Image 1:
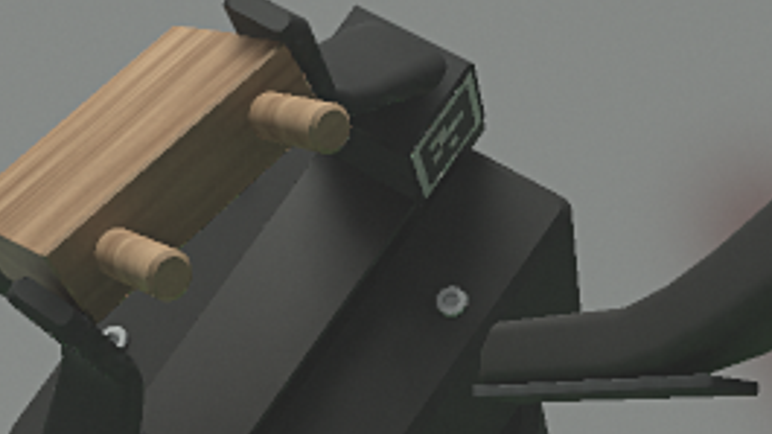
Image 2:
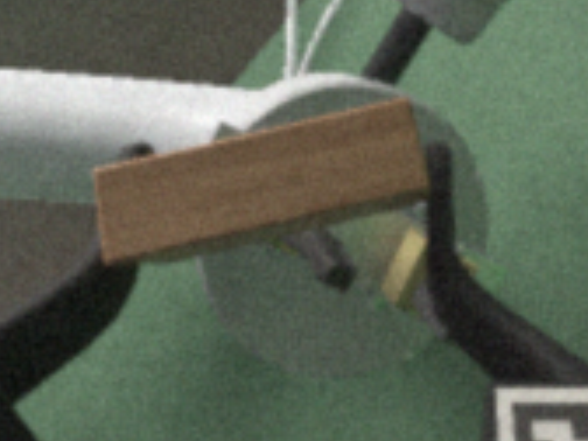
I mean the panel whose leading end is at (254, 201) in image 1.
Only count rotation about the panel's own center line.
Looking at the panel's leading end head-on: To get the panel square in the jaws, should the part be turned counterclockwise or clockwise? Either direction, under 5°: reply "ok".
Counterclockwise

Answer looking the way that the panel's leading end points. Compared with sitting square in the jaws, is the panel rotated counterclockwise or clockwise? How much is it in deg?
Counterclockwise, 13°

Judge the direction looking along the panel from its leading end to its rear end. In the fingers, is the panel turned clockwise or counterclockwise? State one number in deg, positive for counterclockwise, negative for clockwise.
-13

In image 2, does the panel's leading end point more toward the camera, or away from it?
Away

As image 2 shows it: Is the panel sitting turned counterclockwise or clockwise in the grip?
Counterclockwise
